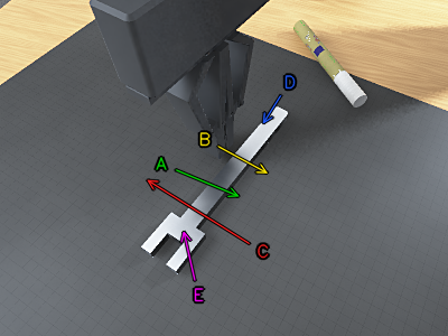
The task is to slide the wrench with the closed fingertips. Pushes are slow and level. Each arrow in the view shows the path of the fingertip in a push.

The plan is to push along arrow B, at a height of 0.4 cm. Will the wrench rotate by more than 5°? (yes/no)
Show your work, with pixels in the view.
The push goes from [218, 146] to [266, 172].
In the view, it goes mostly right.
The center of mass is at [223, 182].
The push's line passes above the center of mass.
Pushing right, above the center of mass, turns it clockwise.
Answer: yes
